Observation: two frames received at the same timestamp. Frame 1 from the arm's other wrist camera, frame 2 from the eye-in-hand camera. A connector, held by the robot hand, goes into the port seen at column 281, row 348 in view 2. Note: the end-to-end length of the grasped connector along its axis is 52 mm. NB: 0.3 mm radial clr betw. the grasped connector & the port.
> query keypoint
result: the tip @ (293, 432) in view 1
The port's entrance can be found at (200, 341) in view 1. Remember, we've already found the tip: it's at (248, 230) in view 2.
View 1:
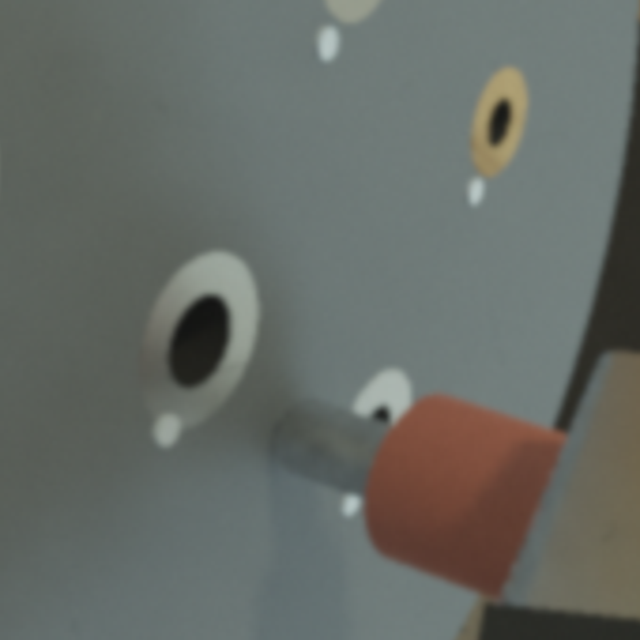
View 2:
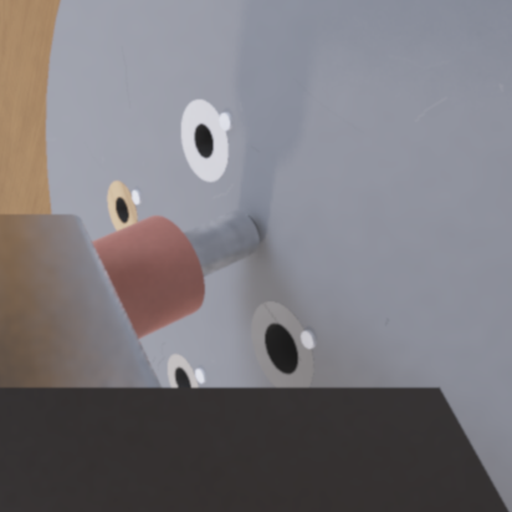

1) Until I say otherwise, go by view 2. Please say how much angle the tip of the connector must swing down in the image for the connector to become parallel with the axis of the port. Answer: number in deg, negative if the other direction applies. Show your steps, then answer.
Tip at (248, 230)
10 mm back along its center line: (178, 261)
If it were straight, that would be at (173, 250)
The difference has a component of 11.8 px down in the image
At about 8.93 px/mm, that's 11.8 / 8.93 = 1.3 mm
Its tail end leans asin(1.3 / 10) = 7° that way, so its tip points up in the image
=> 7
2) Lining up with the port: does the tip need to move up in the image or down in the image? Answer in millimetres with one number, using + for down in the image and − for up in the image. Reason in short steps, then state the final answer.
Tip at (248, 230), port at (281, 348)
Gap along the axis ≈ 0.4 mm
Pushed straight in, it lands at (251, 229)
Its miss has a component of 123.0 px up in the image
Scale that way ≈ 8.68 px/mm
Offset = 123.0 / 8.68 = 14.2 mm
=> 14.2
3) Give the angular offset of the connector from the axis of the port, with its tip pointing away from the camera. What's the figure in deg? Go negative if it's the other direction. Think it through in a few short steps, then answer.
If it were straight, the connector would be seen about 57° from end-on
It's seen about 56° from end-on
Its tail end leans 57 - 56 = 1° towards the camera, so its tip points away from the camera
=> 1
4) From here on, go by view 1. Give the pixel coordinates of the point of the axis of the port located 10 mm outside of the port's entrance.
(337, 390)
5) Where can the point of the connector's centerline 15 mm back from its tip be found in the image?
(468, 495)
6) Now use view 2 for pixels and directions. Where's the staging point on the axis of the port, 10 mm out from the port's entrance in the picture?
(208, 372)
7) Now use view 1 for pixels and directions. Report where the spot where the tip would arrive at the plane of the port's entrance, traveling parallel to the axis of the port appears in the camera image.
(289, 430)
